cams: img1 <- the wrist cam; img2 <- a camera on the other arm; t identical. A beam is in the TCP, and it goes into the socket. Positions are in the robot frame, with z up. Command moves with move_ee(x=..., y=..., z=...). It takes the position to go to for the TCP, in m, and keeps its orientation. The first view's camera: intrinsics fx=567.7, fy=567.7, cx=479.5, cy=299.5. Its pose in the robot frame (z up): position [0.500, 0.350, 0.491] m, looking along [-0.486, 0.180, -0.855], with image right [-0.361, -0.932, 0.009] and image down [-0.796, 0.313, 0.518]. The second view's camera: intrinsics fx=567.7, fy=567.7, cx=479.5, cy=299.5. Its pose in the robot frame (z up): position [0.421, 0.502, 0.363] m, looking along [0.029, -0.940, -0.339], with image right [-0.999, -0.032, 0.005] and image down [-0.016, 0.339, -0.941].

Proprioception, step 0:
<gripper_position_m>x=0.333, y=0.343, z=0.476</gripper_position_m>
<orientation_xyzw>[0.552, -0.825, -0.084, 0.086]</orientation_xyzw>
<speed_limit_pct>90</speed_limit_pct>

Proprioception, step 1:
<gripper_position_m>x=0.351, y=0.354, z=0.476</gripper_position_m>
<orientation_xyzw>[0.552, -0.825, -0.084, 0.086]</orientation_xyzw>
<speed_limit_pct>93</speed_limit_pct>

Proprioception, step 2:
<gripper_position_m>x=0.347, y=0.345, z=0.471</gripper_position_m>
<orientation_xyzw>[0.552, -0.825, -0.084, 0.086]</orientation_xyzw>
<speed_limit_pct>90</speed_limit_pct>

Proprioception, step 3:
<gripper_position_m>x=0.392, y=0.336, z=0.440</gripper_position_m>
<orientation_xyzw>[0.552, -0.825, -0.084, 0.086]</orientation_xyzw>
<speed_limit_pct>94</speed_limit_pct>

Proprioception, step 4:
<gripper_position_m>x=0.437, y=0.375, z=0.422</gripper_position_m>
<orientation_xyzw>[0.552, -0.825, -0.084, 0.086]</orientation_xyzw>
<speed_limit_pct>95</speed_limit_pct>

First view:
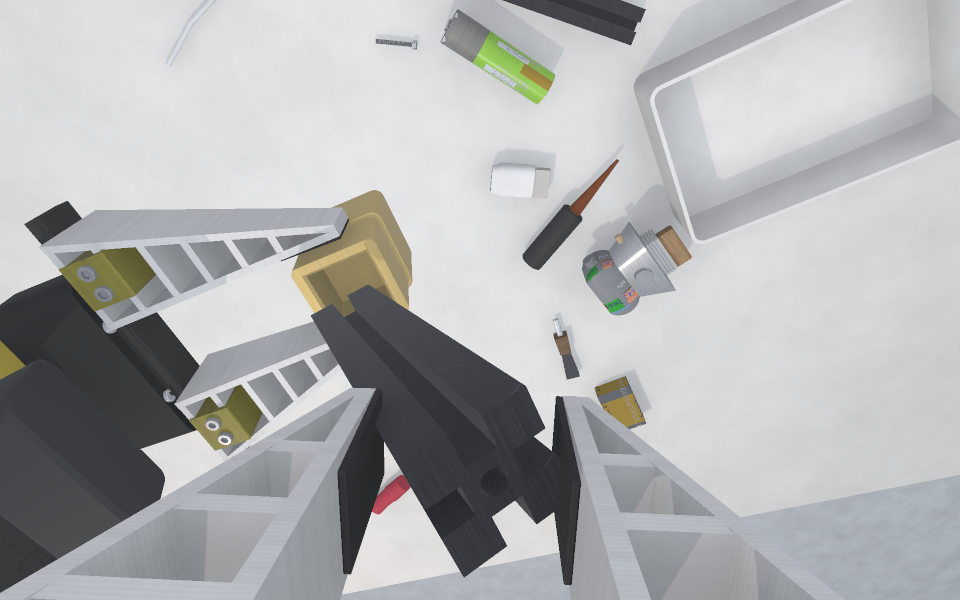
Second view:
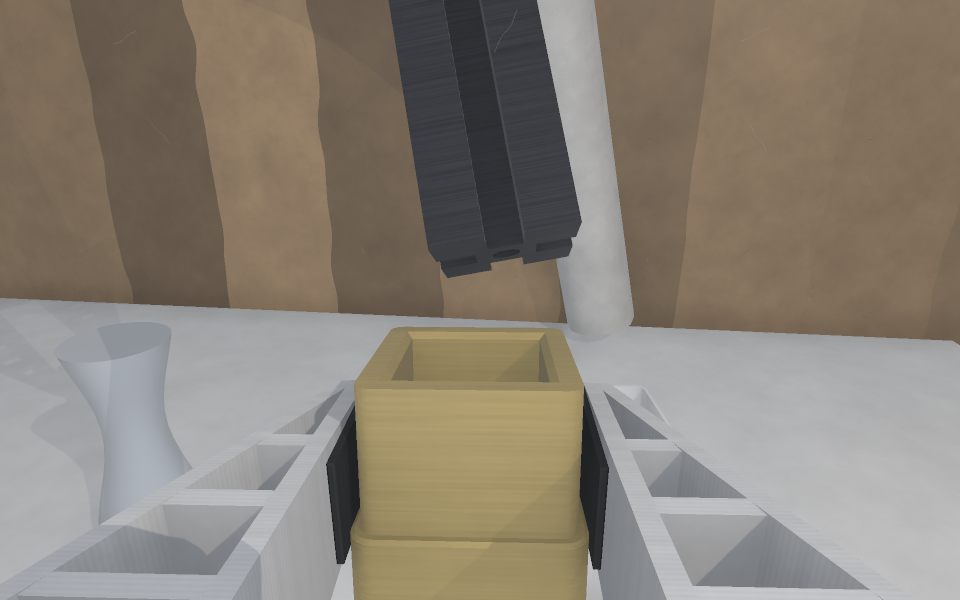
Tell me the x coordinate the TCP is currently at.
0.437

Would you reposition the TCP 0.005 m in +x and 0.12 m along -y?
move_ee(x=0.442, y=0.255, z=0.422)

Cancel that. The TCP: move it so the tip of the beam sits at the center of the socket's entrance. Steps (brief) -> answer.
Now at x=0.437, y=0.375, z=0.422
Move by x=0.005, y=0.002, z=-0.015
x: 0.437 + 0.005 = 0.442
y: 0.375 + 0.002 = 0.377
z: 0.422 - 0.015 = 0.407
Answer: move_ee(x=0.442, y=0.377, z=0.407)

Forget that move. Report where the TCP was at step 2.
x=0.347, y=0.345, z=0.471
